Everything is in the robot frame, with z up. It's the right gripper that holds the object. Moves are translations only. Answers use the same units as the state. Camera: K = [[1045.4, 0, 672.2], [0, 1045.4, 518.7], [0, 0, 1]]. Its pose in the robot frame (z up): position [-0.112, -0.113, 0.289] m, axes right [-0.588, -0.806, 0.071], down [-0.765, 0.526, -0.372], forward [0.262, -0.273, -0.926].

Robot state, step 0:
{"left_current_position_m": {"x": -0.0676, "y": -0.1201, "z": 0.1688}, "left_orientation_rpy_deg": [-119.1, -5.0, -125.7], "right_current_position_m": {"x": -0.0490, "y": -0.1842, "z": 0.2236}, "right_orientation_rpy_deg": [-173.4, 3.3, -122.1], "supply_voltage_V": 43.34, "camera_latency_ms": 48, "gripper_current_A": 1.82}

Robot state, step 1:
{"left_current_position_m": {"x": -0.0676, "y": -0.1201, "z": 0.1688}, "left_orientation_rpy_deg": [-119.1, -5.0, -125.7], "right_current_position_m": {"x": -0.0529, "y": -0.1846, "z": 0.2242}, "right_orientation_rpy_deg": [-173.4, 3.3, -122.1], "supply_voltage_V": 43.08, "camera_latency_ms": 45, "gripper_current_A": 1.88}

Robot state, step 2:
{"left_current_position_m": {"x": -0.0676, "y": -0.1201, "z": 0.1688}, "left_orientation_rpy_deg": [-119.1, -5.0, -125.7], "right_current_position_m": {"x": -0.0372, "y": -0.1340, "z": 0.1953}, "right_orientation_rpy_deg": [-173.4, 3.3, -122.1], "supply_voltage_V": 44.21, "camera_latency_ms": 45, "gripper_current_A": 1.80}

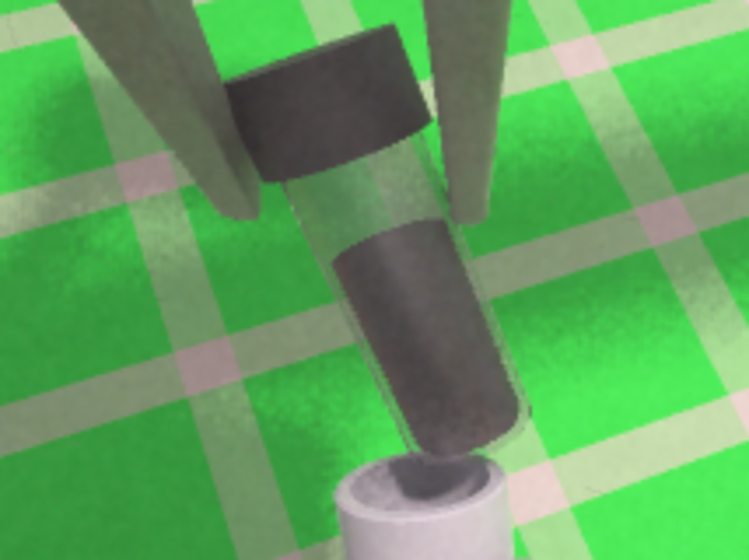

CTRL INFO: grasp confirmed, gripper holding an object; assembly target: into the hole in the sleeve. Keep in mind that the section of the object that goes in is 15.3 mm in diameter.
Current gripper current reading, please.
1.80 A
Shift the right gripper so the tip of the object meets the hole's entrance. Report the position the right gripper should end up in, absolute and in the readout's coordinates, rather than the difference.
{"x": -0.0390, "y": -0.1258, "z": 0.1959}
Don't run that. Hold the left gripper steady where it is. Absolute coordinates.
{"x": -0.0676, "y": -0.1201, "z": 0.1688}
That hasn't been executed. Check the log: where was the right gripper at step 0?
{"x": -0.0490, "y": -0.1842, "z": 0.2236}
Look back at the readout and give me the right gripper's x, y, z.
{"x": -0.0372, "y": -0.1340, "z": 0.1953}
